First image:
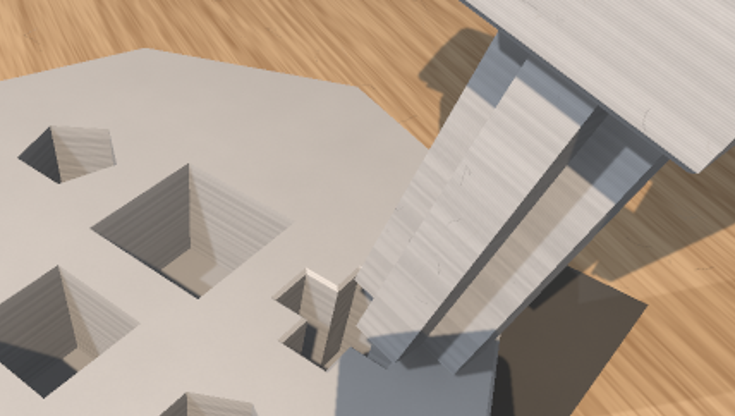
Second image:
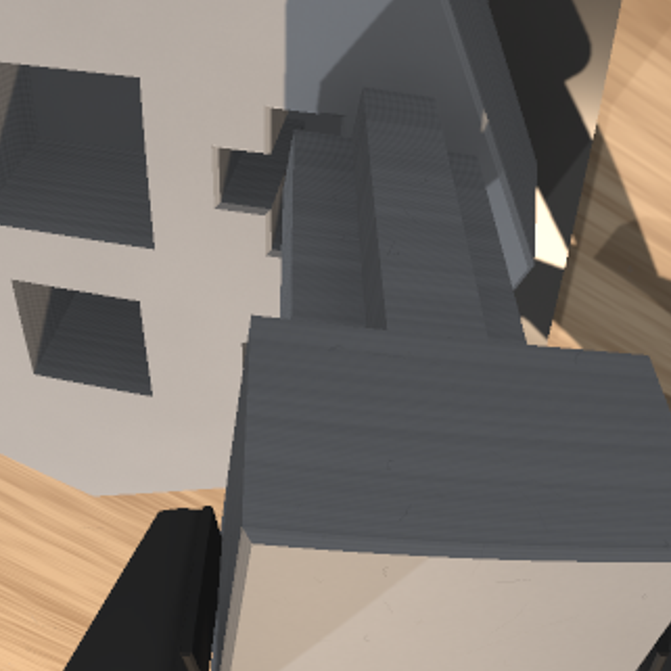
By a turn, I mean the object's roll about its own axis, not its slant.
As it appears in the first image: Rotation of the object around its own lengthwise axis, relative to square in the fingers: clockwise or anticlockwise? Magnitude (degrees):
13° clockwise
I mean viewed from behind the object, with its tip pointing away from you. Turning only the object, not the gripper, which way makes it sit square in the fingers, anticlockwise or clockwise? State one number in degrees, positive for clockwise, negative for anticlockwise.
-13
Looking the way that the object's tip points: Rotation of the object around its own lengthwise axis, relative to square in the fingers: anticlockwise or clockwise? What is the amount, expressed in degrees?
13° clockwise
